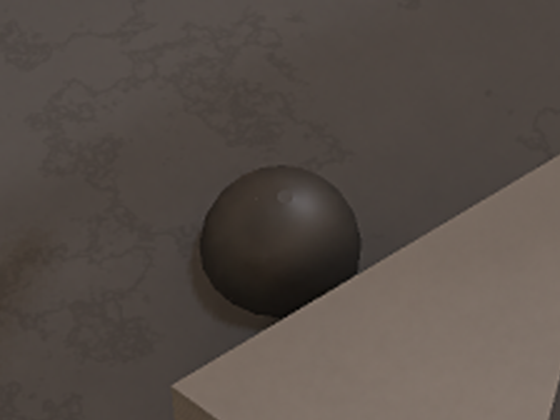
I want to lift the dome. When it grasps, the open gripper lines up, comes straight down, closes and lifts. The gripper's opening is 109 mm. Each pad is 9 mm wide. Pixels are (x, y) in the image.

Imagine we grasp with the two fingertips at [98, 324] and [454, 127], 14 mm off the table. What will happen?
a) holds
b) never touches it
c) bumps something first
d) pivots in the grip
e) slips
e
